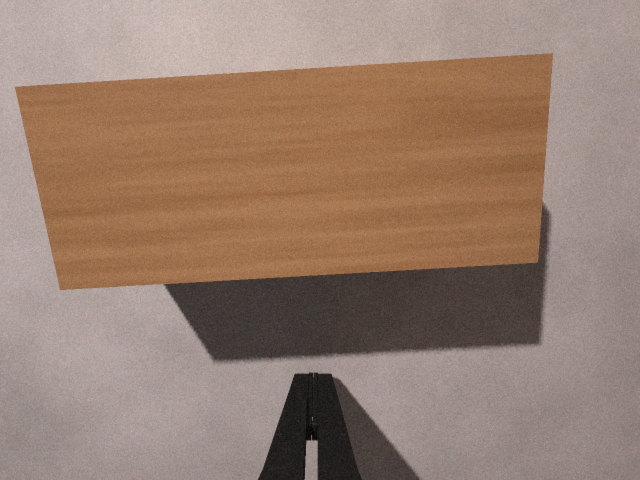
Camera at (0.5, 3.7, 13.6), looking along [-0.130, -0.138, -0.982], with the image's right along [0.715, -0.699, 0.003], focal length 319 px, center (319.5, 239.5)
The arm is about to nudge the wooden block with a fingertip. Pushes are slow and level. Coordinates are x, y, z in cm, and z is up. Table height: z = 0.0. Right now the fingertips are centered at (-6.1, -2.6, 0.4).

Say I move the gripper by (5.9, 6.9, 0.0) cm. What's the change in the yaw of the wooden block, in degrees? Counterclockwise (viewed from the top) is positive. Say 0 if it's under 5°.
0

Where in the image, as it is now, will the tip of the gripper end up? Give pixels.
(296, 177)

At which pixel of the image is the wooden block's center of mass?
(296, 179)

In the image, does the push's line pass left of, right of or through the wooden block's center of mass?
Through it
